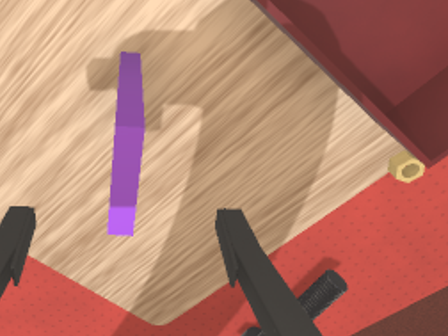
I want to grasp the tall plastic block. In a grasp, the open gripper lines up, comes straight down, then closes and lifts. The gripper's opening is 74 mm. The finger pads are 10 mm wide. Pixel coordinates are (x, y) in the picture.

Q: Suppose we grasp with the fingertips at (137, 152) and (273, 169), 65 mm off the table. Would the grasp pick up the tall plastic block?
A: No
